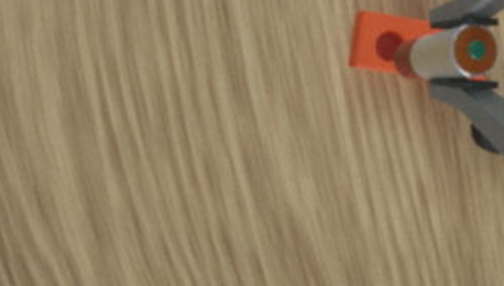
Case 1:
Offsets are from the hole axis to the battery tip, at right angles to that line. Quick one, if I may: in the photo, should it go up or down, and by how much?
Up, 5.9 mm
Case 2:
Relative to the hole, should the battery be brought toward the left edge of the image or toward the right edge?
It should be brought toward the right edge.
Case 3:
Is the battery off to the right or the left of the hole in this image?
The left
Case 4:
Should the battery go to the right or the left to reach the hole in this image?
The right
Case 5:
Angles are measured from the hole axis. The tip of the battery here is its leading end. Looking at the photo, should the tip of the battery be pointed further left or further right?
It should be pointed further right.
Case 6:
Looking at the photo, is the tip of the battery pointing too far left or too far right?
It's pointing too far left.
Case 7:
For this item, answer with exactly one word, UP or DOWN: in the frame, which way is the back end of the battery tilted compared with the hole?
UP
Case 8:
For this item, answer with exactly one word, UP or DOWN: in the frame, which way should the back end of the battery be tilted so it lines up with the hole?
DOWN
